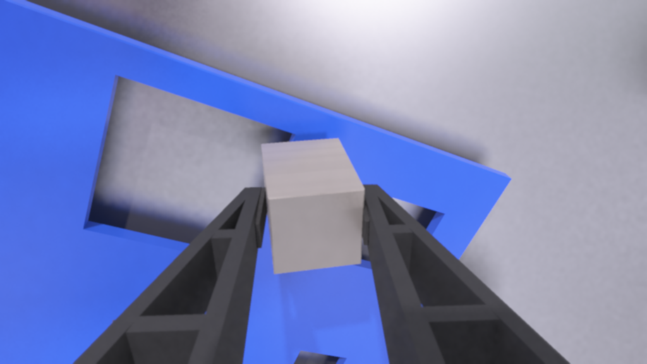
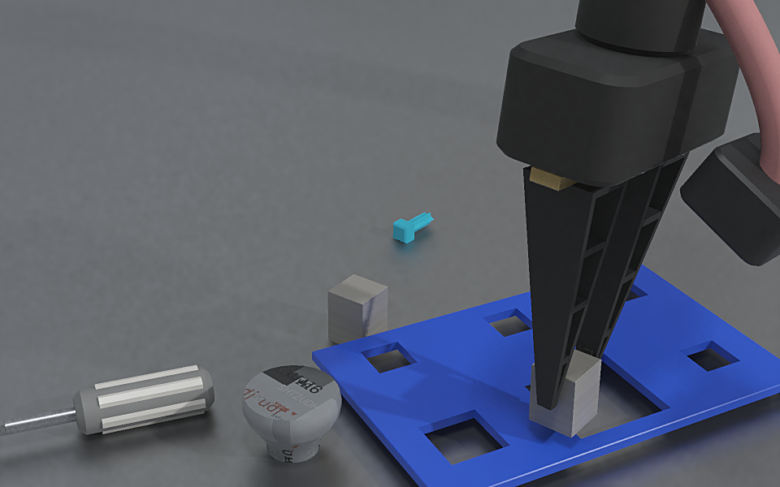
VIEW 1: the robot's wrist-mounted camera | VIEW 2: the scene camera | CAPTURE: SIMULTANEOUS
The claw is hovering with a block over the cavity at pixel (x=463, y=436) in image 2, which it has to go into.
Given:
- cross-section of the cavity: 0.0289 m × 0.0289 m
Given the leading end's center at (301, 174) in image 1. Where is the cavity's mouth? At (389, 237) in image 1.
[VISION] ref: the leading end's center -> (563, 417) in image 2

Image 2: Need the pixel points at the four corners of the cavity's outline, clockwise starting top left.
(417, 427), (474, 409), (510, 445), (451, 465)

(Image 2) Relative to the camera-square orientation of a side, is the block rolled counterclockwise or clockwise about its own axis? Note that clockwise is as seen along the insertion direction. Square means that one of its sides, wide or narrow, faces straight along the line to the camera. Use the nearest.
clockwise

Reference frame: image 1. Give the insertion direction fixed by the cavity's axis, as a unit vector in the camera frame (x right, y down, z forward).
[-0.16, -0.47, 0.87]

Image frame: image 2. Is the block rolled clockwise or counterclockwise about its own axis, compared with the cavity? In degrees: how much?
counterclockwise, 23°

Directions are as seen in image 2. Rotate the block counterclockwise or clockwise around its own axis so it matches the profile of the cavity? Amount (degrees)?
clockwise, 23°

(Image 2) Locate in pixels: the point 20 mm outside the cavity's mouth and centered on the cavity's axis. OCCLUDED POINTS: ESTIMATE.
(465, 398)

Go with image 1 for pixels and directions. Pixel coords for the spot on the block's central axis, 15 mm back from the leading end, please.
(309, 202)

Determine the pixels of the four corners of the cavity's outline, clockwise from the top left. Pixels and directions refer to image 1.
(370, 190), (445, 213), (406, 277), (335, 260)

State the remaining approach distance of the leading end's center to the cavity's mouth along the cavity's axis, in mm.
7.3 mm

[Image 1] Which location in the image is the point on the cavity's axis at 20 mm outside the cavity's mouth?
(408, 275)

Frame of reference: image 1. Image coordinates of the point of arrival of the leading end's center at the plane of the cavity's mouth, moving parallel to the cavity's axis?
(298, 163)

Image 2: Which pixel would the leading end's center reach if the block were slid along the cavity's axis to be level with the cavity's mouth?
(561, 430)

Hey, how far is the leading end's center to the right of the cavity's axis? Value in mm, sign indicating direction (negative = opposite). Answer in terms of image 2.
41.8

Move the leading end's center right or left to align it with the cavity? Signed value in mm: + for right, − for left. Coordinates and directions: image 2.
-41.8

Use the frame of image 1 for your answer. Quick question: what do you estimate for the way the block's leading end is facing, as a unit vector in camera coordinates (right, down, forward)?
[-0.18, -0.49, 0.86]

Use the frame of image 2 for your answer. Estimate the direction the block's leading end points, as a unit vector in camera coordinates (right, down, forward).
[0.02, 0.88, 0.48]

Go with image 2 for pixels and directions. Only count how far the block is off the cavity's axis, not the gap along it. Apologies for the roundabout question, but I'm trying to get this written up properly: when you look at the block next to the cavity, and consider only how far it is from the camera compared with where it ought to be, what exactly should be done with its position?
Move it closer to the camera

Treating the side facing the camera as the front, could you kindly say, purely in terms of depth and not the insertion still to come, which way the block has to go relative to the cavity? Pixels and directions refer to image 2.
Toward the front

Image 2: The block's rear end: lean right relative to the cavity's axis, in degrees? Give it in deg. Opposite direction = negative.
-2

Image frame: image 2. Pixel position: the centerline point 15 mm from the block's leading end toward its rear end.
(564, 388)
